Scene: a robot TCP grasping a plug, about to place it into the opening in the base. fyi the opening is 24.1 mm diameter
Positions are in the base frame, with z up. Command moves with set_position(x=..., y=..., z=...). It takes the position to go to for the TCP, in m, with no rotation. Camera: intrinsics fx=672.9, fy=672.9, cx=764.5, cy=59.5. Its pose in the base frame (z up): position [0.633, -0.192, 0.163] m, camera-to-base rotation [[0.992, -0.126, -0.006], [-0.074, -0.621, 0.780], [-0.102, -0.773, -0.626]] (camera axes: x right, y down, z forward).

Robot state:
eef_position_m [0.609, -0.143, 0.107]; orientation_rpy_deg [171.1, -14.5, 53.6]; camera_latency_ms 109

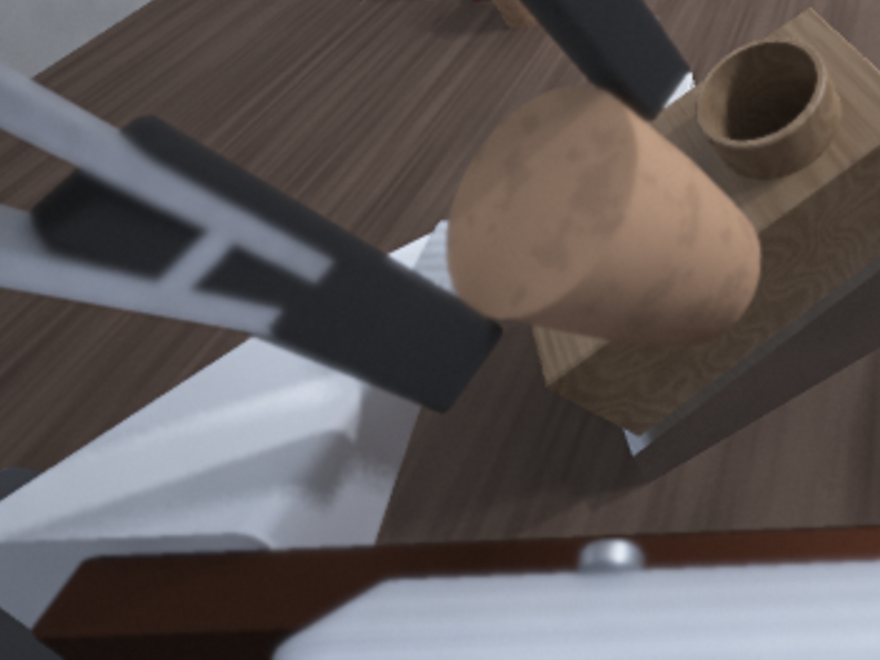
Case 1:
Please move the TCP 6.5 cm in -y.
set_position(x=0.609, y=-0.208, z=0.107)
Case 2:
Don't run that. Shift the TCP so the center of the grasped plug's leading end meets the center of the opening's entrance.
set_position(x=0.620, y=-0.100, z=0.101)
